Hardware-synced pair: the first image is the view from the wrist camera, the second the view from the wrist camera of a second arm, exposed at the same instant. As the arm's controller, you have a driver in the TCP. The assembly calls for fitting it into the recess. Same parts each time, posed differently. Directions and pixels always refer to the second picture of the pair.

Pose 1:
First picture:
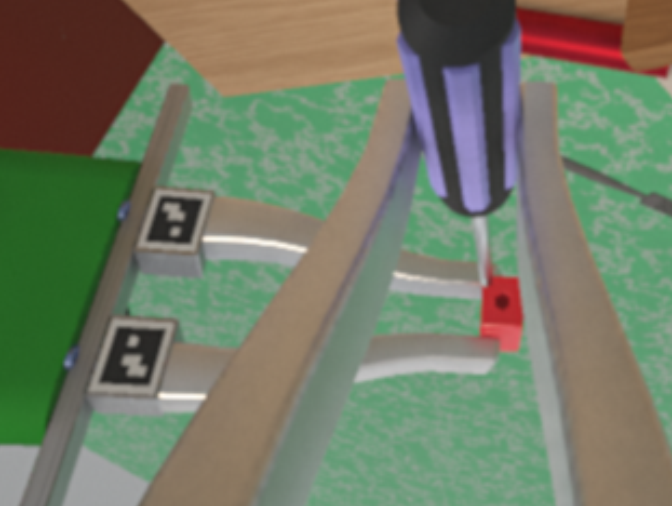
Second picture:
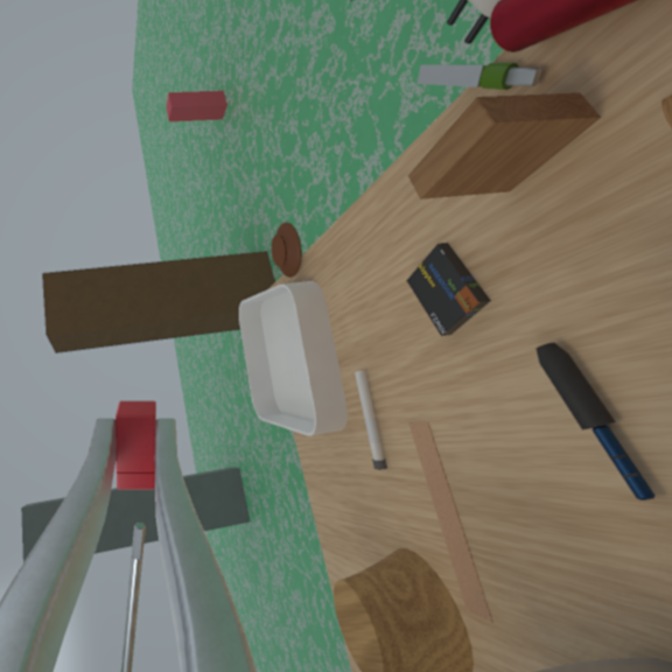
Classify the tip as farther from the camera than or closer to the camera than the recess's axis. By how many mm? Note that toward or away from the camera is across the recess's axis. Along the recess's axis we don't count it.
5 mm closer

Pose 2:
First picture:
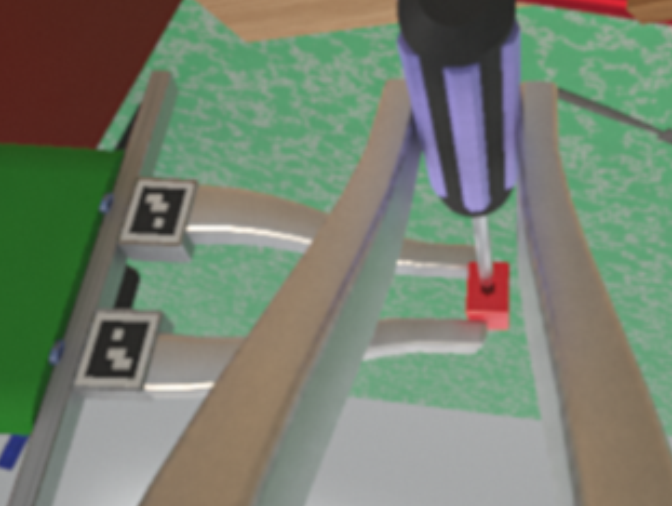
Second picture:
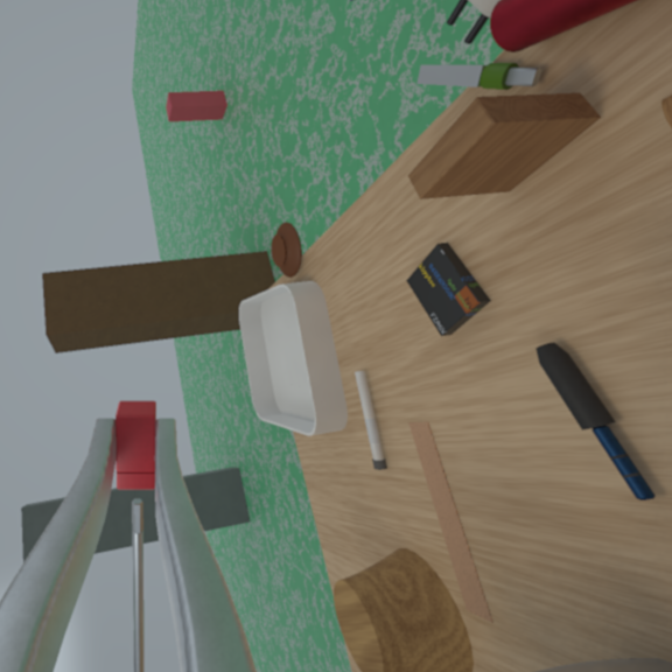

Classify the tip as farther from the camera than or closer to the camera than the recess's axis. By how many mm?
0 mm

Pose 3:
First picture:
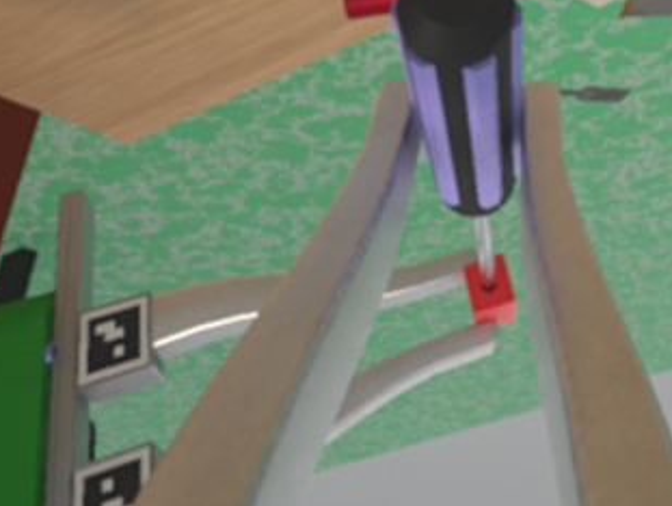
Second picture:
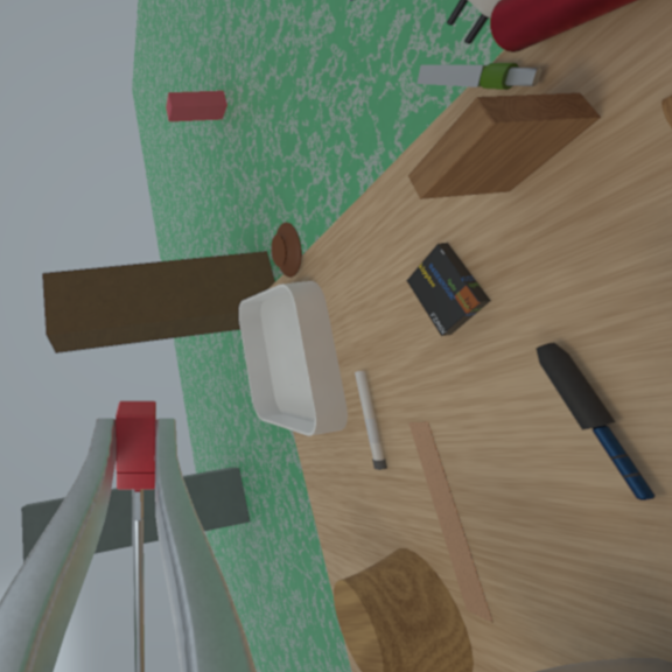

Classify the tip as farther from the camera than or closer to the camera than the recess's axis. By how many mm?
0 mm
